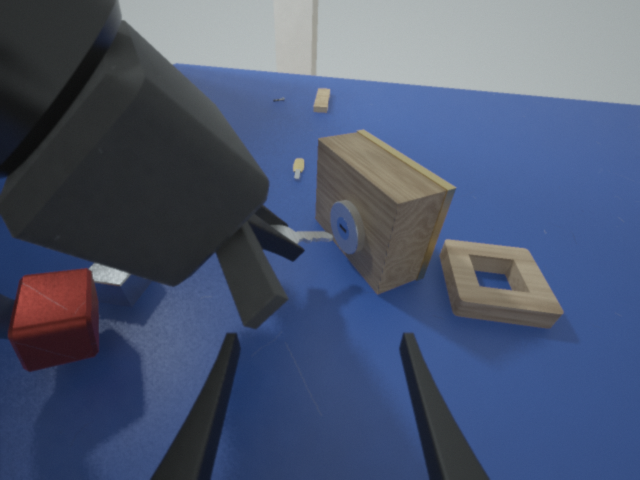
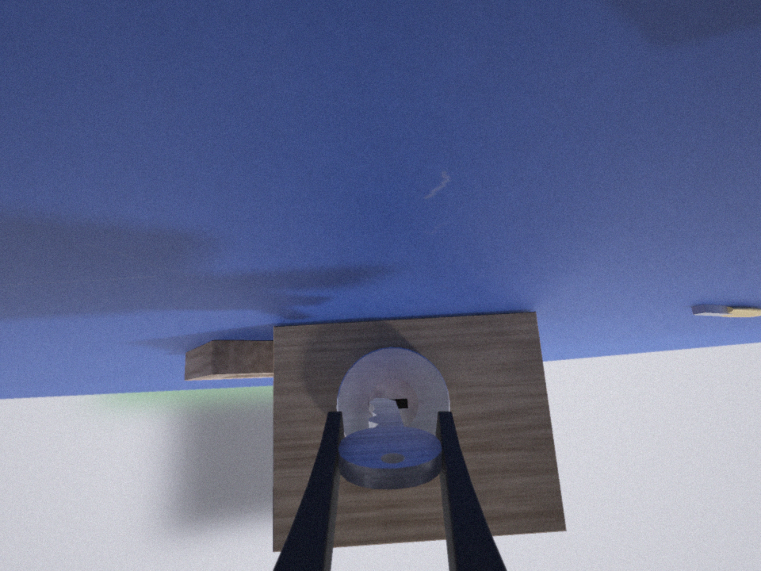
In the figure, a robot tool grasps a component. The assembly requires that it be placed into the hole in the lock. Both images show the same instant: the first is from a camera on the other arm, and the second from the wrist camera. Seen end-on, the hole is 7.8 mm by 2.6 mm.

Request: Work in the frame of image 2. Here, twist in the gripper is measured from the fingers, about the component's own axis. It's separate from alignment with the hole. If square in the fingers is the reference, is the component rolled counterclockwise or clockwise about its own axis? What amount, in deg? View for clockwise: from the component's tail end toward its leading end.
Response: counterclockwise, 1°

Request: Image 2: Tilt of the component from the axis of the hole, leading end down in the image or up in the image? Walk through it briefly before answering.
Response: Leading end at (379, 402)
30 mm back along its center line: (389, 453)
If it were straight, that would be at (377, 409)
The difference has a component of 45.0 px down in the image
At about 5.82 px/mm, that's 45.0 / 5.82 = 7.7 mm
Its tail end leans asin(7.7 / 30) = 15° that way, so its leading end points up in the image
Answer: up

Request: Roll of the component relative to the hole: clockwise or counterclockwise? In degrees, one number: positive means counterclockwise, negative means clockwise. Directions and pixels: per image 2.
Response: -1

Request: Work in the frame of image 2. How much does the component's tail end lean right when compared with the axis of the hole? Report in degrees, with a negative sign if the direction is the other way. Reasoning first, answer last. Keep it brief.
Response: Leading end at (379, 402)
30 mm back along its center line: (389, 453)
If it were straight, that would be at (377, 409)
The difference has a component of 12.2 px right
At about 5.52 px/mm, that's 12.2 / 5.52 = 2.2 mm
Its tail end leans asin(2.2 / 30) = 4° that way, so its leading end points left
Answer: 4

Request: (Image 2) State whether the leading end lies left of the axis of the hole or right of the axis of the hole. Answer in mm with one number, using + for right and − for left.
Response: -3.7

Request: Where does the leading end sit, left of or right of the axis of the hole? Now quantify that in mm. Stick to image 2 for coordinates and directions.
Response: left, 3.7 mm

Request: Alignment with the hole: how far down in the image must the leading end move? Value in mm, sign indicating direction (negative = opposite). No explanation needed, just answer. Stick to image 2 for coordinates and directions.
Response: 0.7

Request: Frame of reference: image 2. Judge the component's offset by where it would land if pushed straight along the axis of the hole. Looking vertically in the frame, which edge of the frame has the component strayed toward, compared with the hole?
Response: The top edge
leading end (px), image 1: (331, 237)
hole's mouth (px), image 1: (342, 228)
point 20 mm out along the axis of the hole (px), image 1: (311, 237)
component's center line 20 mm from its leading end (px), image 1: (298, 237)
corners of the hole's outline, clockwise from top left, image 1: (339, 222), (346, 230), (346, 234), (339, 226)
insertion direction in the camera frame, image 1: [0.89, -0.26, 0.37]
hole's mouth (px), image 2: (393, 404)
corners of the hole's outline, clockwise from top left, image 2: (378, 400), (407, 398), (408, 408), (379, 410)
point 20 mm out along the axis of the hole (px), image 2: (395, 407)
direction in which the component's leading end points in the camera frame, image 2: [-0.09, -0.03, 1.00]
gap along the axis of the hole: 9.2 mm
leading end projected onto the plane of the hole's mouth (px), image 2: (379, 401)
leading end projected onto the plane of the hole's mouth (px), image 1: (346, 233)

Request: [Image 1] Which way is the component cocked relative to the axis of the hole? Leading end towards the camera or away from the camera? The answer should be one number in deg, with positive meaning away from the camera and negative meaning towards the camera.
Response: 8

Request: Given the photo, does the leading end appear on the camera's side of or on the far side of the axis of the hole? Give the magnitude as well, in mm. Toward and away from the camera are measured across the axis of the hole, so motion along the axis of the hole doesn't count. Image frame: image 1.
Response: camera's side, 2.1 mm
